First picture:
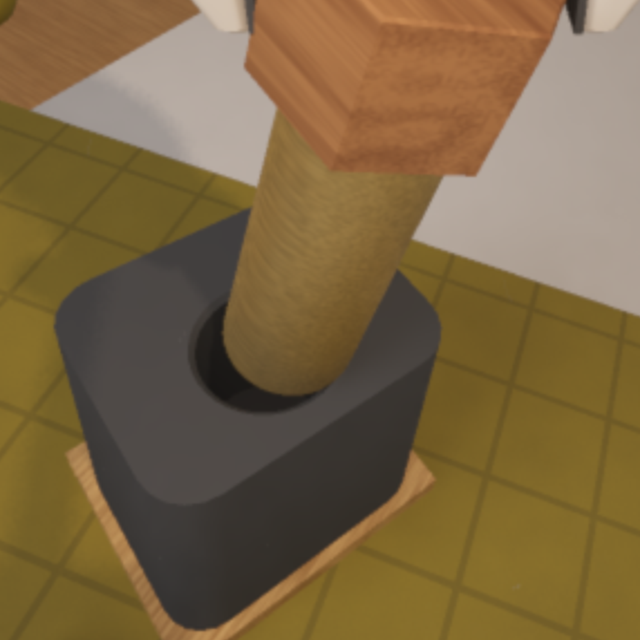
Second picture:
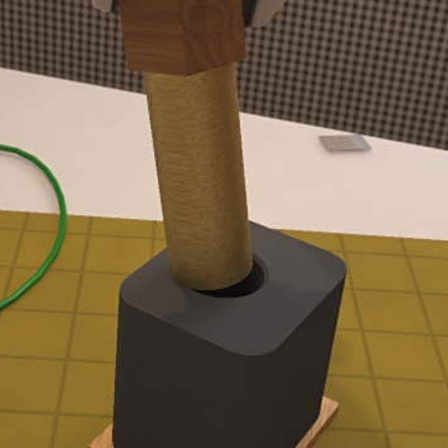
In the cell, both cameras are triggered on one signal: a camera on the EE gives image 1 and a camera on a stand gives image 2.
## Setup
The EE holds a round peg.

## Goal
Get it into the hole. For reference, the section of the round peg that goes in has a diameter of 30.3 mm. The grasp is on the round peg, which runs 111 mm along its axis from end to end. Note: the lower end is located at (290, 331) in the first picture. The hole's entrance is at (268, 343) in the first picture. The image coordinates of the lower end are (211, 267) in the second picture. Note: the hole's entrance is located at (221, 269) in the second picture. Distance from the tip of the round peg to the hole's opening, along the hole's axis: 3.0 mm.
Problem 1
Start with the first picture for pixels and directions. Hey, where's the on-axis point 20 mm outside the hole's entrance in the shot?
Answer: (269, 289)
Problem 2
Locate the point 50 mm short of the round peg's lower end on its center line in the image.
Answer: (338, 202)
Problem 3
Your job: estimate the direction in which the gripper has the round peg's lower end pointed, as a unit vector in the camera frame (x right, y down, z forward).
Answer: [-0.29, 0.64, 0.71]
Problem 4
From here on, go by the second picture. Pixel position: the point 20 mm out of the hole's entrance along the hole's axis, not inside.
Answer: (226, 224)
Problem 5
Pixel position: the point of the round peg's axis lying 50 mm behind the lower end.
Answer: (197, 143)
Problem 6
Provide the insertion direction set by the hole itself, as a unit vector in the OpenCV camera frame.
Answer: [-0.10, 0.85, 0.51]
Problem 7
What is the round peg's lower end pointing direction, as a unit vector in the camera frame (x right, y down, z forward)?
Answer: [0.09, 0.87, 0.48]
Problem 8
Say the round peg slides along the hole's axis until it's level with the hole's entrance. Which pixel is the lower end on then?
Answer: (210, 273)
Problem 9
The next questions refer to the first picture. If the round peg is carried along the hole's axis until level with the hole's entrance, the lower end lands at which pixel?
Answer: (290, 339)
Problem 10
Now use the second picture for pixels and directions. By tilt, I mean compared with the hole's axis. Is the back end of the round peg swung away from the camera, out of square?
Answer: Yes
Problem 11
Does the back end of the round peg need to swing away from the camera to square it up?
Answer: No
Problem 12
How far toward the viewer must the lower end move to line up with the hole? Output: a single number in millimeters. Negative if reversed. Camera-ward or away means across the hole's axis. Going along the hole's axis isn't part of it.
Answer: -3.4
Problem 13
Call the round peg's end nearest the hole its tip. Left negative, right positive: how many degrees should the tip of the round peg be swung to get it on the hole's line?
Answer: -11°
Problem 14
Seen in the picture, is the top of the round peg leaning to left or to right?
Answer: left
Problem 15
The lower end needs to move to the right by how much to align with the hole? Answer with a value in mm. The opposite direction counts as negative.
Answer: 3.9
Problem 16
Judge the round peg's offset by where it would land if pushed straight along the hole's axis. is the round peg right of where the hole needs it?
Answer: no
